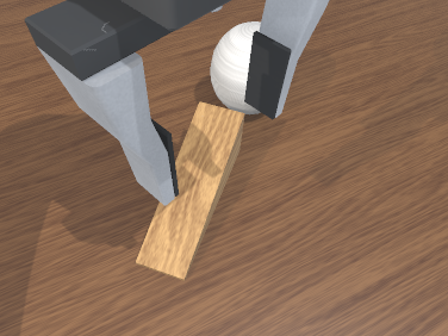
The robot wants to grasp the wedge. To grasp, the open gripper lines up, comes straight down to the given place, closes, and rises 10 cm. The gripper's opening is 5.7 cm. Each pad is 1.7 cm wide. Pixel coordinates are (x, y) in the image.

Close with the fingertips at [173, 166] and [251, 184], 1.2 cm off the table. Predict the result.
It's held firmly, and lifts cleanly.
